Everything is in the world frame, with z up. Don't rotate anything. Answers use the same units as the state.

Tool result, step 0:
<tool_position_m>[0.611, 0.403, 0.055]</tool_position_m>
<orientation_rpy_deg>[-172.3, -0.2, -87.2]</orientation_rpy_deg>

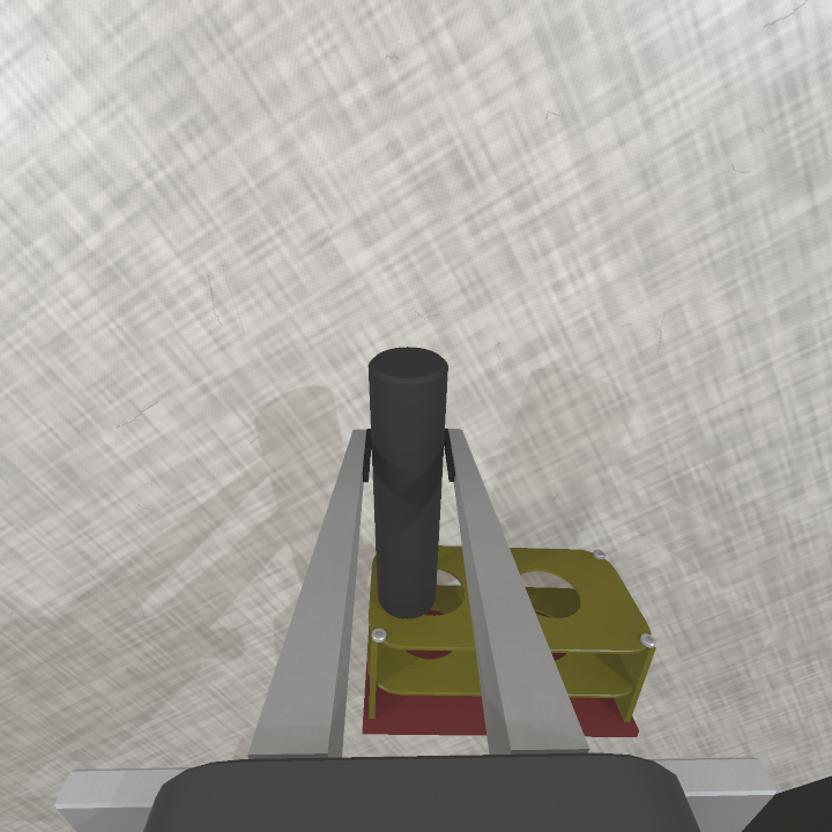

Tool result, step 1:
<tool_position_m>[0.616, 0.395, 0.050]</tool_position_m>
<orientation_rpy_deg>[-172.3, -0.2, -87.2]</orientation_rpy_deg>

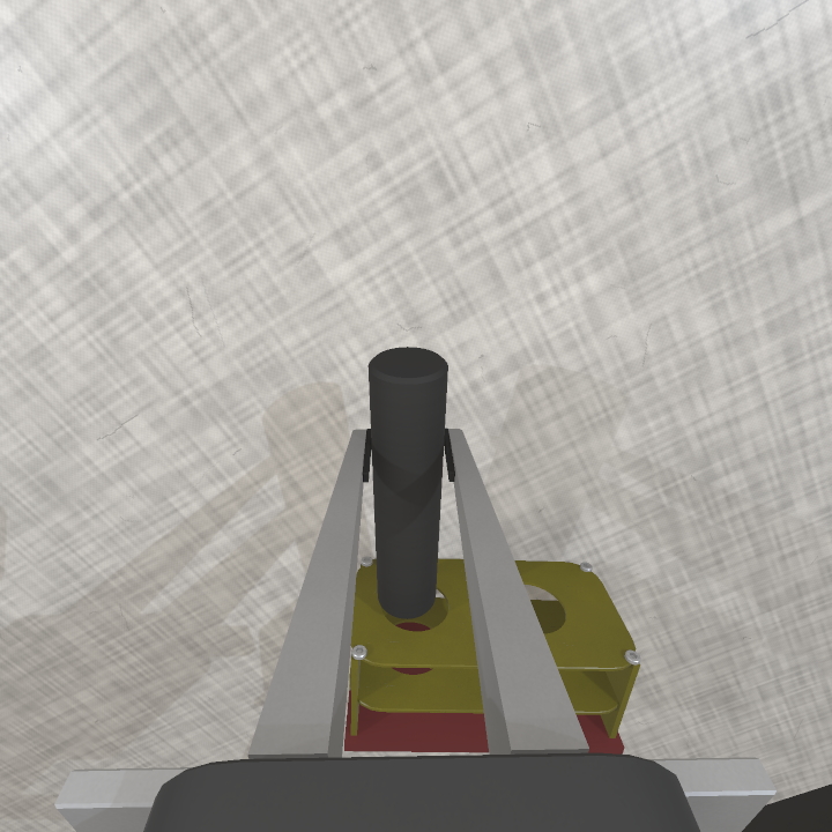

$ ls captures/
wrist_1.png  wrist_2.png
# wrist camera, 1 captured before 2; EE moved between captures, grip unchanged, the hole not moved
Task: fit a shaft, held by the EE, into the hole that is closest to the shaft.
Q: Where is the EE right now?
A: [0.616, 0.395, 0.050]
